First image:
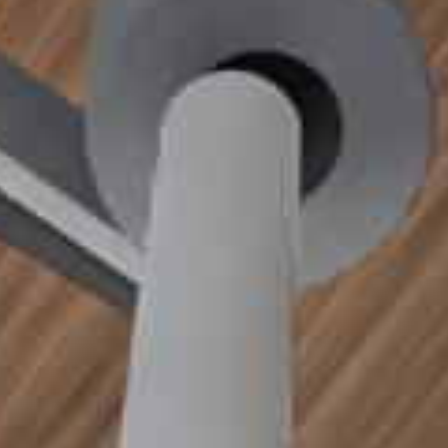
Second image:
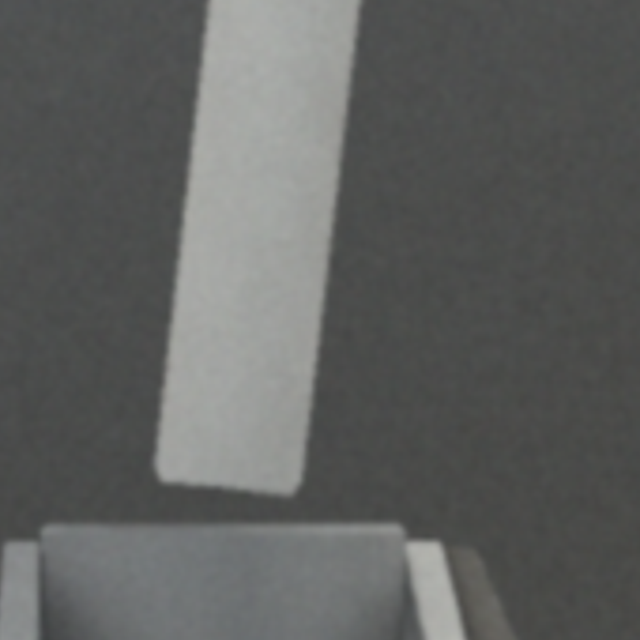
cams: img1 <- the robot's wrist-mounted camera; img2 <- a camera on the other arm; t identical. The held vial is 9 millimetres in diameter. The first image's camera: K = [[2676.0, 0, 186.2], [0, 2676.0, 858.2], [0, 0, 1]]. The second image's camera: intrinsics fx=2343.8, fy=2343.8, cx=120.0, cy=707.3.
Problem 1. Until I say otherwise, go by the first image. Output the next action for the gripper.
Swing the held vial's rear end 3° right and 6° toward the camera, pivoting on its leading end. Shift the held vial 1.9 mm right and 0.9 mm away from the camera. Then guide it straight in.
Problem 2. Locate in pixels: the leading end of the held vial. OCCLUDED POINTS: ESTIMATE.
(231, 132)
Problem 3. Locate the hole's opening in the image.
(261, 132)
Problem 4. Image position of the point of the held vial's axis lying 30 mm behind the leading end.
(210, 372)
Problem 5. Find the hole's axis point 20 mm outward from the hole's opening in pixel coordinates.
(269, 249)
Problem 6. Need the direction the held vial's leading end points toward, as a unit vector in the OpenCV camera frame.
[0.05, -0.65, 0.76]
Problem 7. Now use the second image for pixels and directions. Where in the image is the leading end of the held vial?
(226, 488)
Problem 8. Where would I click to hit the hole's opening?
(222, 525)
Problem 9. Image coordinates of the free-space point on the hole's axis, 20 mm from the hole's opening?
(223, 200)
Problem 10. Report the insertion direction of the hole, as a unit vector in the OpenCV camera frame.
[0.00, 1.00, 0.08]
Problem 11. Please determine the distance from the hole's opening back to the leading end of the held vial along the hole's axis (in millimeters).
2.3 mm
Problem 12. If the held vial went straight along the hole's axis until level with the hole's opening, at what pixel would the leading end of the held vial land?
(226, 525)
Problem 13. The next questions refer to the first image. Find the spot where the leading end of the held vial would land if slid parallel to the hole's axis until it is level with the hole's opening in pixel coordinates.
(231, 120)
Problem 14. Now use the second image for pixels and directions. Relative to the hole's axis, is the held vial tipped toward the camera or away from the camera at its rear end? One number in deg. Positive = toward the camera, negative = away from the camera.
0
